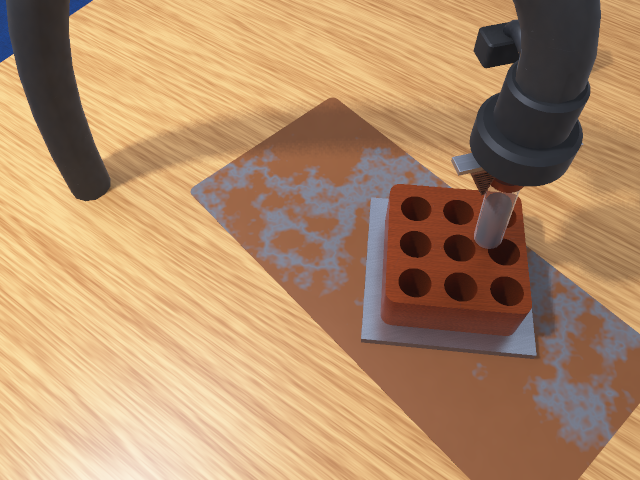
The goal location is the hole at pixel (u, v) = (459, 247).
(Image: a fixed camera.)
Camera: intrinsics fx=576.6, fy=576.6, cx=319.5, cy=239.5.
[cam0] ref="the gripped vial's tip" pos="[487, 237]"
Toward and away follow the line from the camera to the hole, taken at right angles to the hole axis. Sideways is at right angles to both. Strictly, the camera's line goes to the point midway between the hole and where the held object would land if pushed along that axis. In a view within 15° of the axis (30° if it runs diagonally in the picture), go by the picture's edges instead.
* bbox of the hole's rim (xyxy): [443, 234, 475, 261]
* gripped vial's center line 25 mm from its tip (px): [491, 224]
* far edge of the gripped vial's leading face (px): [491, 227]
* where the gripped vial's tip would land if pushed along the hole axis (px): [487, 238]
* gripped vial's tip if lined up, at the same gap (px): [459, 247]
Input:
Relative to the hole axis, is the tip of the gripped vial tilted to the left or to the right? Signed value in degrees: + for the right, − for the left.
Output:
+4
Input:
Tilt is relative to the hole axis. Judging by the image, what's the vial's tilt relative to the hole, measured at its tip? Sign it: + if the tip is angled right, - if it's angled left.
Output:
4°
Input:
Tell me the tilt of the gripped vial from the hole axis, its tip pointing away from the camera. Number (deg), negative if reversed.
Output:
+3
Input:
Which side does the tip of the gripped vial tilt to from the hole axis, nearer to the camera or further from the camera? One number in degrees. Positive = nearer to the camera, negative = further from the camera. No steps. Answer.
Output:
-3
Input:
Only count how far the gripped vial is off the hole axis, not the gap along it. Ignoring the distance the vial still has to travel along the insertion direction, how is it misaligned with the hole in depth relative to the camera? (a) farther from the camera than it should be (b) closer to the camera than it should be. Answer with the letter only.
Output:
a
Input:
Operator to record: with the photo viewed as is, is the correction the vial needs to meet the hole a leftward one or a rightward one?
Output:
Leftward
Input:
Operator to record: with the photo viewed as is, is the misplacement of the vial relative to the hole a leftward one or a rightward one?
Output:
Rightward
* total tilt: 5°
